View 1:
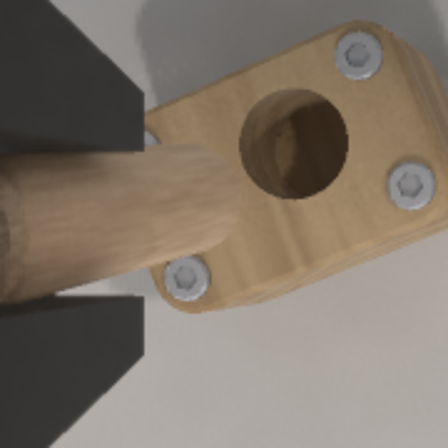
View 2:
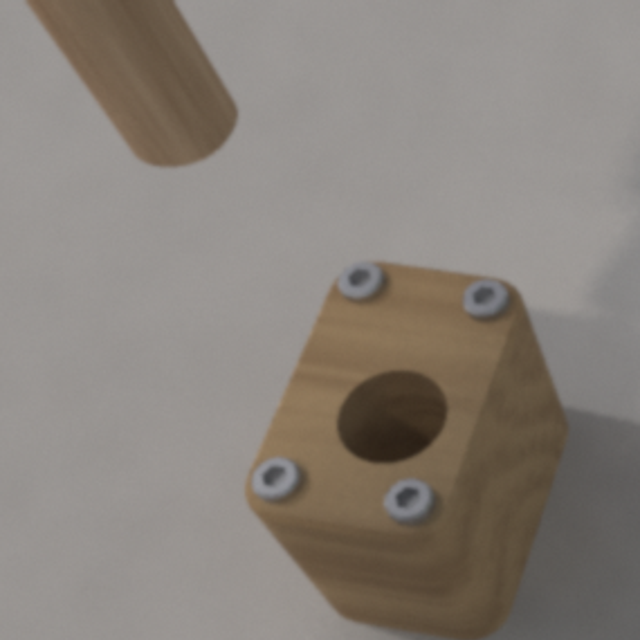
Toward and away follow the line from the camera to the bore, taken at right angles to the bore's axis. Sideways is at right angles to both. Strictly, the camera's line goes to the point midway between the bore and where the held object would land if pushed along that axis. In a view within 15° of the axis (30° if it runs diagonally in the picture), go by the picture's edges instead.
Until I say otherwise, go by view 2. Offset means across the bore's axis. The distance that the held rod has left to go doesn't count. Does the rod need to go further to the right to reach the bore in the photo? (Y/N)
Y
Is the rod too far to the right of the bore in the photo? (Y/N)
N
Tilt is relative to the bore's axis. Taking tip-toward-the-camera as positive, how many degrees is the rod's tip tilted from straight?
3.4 degrees
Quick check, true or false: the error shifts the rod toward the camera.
False
